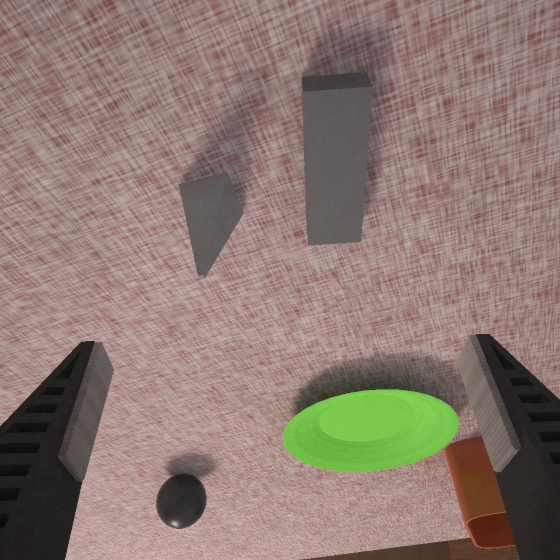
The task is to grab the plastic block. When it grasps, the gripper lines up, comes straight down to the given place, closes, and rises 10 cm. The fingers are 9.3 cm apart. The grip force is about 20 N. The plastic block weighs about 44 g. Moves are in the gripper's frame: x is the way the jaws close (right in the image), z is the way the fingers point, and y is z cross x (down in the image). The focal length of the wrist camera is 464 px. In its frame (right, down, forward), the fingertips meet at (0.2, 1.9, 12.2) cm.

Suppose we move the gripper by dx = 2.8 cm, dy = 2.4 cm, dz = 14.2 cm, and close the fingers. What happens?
It's held firmly, and lifts cleanly.

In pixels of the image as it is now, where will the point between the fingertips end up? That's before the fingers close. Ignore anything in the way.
(331, 153)

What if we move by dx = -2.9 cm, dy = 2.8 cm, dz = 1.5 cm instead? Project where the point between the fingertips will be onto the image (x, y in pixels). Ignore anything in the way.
(195, 367)

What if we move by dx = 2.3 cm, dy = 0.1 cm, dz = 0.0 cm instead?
(372, 351)

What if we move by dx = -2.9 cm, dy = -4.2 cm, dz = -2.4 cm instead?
(117, 324)

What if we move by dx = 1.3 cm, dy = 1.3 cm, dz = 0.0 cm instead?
(331, 378)
